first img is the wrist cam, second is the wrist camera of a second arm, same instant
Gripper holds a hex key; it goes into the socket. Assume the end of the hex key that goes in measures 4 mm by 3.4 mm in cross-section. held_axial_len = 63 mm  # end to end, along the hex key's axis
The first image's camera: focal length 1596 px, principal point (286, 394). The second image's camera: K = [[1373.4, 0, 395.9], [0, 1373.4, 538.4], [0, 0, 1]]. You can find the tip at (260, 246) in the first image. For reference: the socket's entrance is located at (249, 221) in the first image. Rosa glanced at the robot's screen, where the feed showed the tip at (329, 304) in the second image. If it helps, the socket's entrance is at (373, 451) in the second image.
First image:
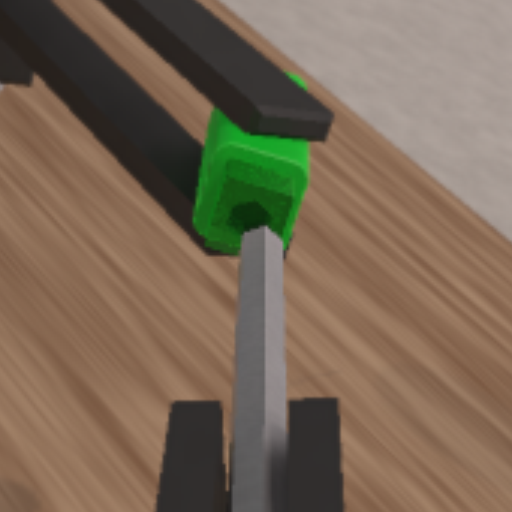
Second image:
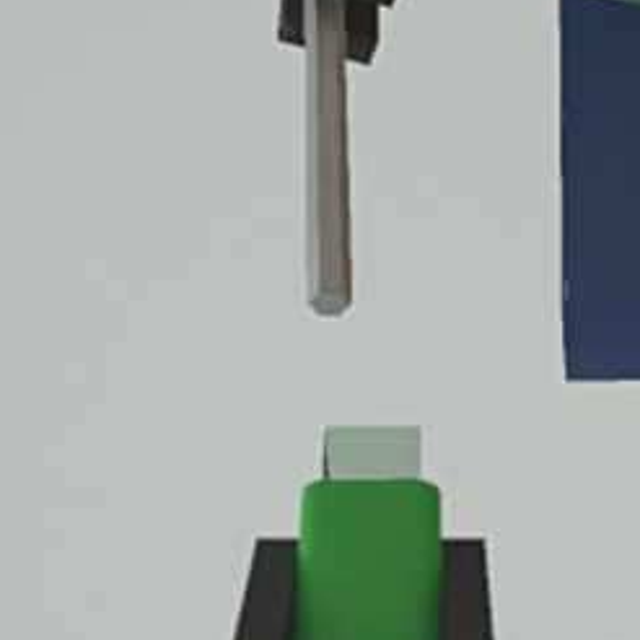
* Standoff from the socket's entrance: 15.5 mm
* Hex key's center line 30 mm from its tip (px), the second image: (325, 68)
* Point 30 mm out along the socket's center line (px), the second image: (379, 180)
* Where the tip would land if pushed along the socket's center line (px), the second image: (323, 453)

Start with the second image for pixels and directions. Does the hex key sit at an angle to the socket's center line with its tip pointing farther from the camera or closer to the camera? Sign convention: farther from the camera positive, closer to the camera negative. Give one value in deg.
0
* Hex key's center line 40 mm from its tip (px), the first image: (257, 457)

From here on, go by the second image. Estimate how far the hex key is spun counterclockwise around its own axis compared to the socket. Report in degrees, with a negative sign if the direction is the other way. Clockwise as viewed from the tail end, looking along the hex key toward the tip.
5

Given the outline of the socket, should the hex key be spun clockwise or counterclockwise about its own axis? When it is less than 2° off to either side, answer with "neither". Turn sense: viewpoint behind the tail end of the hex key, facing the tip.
Clockwise

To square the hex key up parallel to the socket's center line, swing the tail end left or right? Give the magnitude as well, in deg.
Right, 3°
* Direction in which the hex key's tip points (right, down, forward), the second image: [0.04, 0.85, -0.52]
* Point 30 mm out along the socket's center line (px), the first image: (239, 359)
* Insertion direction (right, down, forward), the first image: [0.01, -0.46, 0.89]

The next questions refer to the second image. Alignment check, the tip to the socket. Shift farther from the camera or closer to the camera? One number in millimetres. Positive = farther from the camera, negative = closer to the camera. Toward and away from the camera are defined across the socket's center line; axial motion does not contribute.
-0.5
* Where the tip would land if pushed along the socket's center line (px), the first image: (263, 184)
